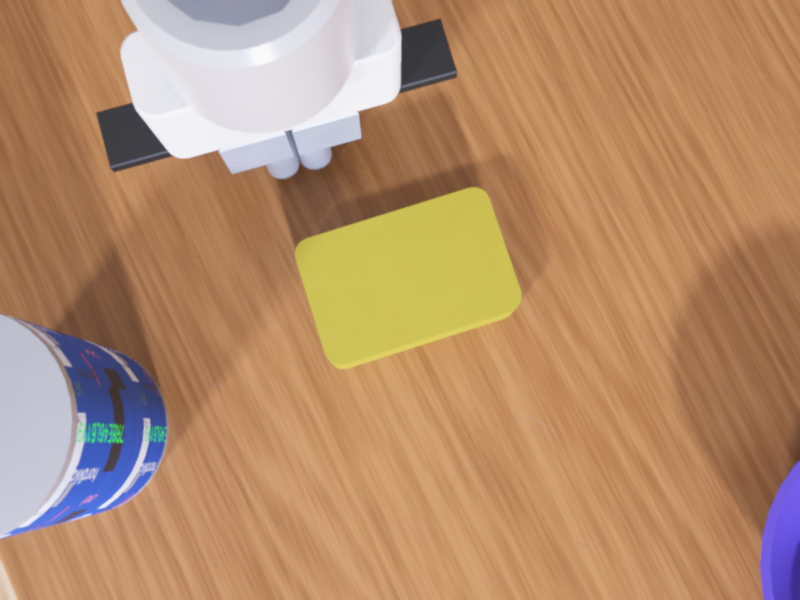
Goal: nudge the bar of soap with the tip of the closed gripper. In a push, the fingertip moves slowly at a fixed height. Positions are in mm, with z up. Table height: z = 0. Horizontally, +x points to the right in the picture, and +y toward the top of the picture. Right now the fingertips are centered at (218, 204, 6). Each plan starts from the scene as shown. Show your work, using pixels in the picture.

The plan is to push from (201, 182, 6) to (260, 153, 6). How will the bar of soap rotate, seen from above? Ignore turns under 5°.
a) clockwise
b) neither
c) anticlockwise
Center of mass: (407, 279)
Path: (253, 208) to (400, 278)
The line of the push goes through the center of mass.
The fingertip meets that side 47° from head-on, so it slides along it, and the force ends up right of the center of mass.
That turns it counterclockwise.
Answer: c

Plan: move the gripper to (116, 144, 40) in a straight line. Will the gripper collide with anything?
Path of the gripper's tip: (297, 153) to (3, 289)
Height above the table: 6 mm to 40 mm
Nothing is in the way.
Answer: No.

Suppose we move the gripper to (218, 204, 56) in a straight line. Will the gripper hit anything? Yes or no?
Path of the gripper's tip: (297, 153) to (284, 114)
Height above the table: 6 mm to 56 mm
Nothing is in the way.
Answer: No

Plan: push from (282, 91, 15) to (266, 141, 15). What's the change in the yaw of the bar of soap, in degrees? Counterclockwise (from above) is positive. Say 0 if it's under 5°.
Center of mass: (407, 279)
Path: (459, 438) to (417, 306)
The line of the push goes through the center of mass.
That leaves almost no lever to turn it.
Answer: 0

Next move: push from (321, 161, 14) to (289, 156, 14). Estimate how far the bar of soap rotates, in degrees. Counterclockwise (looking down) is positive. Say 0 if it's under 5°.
Center of mass: (407, 279)
Path: (557, 255) to (474, 267)
The line of the push goes through the center of mass.
That leaves almost no lever to turn it.
Answer: 0
